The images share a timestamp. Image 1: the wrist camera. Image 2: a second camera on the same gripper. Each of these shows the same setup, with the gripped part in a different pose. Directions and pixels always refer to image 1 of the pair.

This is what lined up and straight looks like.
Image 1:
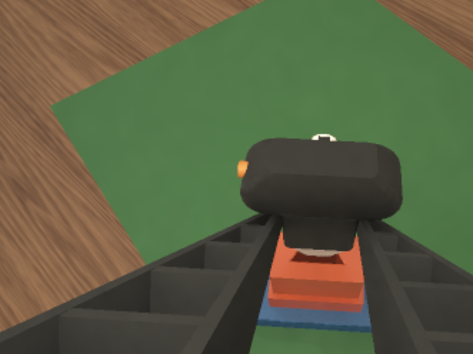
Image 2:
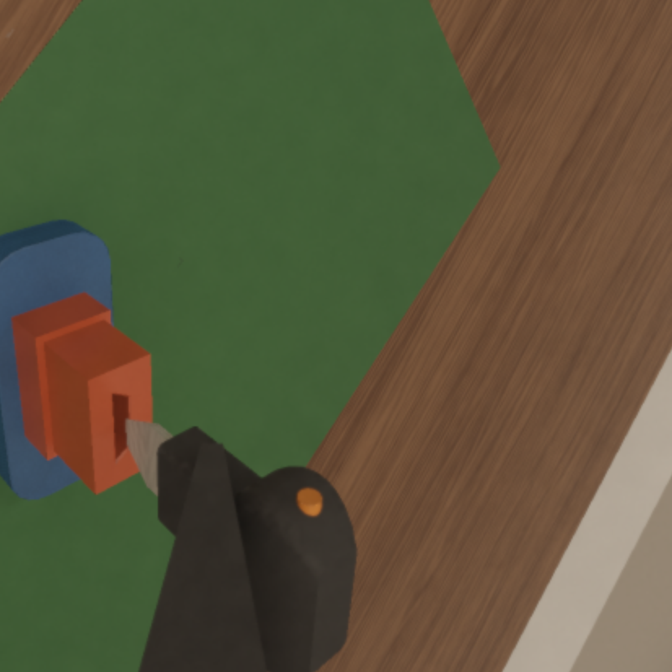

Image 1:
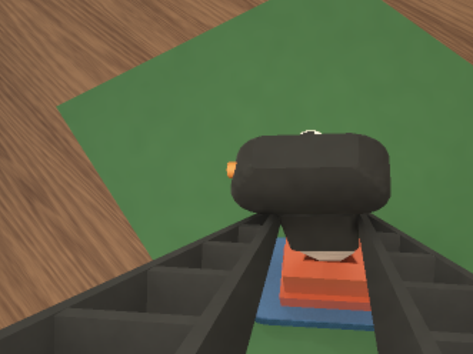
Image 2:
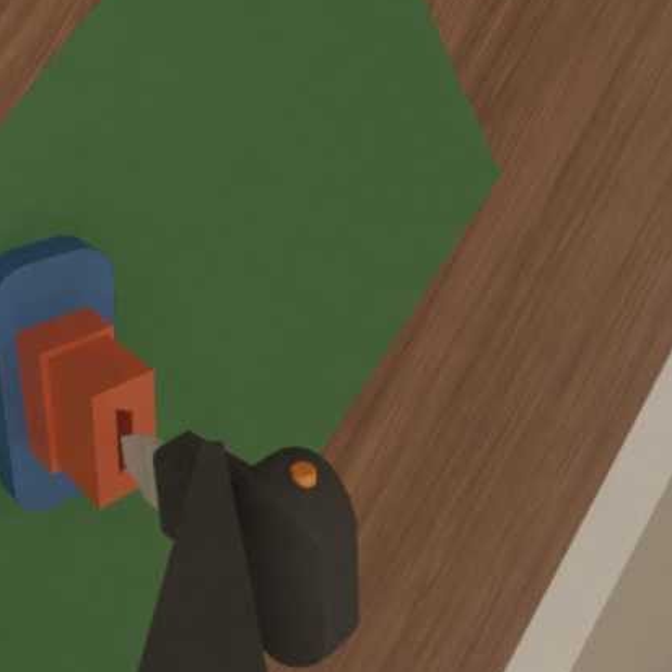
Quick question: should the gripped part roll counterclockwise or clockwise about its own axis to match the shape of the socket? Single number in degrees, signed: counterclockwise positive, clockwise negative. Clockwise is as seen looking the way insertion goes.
0
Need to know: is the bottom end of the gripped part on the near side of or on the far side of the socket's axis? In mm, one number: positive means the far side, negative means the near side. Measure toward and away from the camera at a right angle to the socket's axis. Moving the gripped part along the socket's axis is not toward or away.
-2
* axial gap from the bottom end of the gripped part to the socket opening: 3 mm

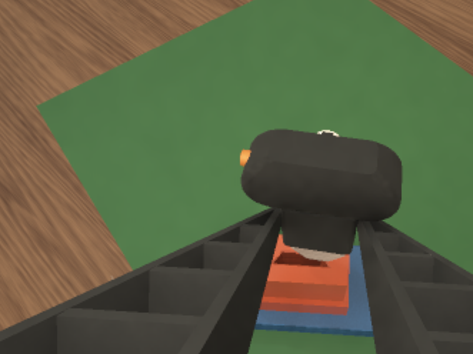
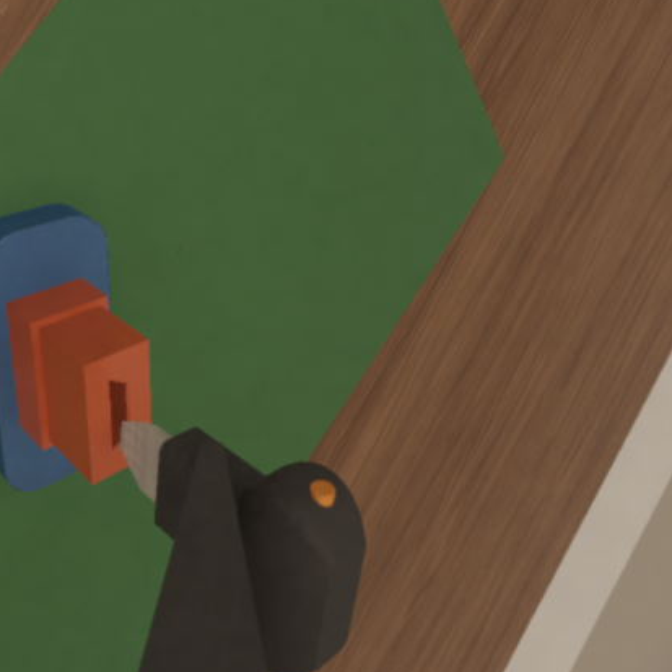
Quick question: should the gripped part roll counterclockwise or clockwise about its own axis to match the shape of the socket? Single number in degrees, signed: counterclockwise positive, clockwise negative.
6
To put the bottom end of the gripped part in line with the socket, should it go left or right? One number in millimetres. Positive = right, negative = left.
-6
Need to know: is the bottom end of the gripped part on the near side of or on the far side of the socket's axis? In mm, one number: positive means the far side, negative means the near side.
0
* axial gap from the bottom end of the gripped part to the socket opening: 0 mm

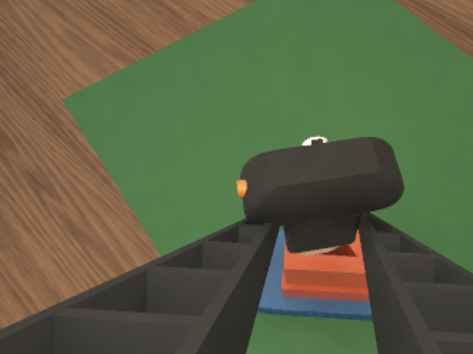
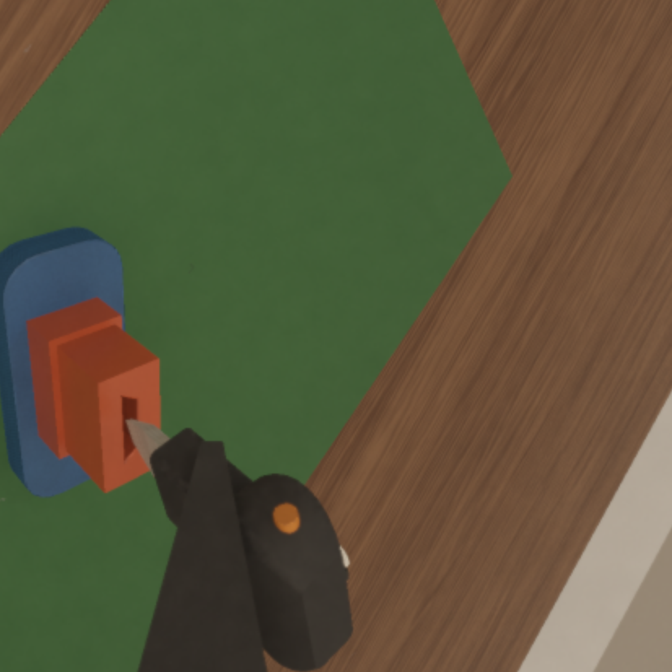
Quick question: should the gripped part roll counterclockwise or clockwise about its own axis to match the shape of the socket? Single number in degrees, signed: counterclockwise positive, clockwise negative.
-13
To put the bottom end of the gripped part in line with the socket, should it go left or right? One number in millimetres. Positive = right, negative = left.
4
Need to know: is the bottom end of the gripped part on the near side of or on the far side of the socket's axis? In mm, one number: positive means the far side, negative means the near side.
-4
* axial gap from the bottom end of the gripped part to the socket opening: 6 mm
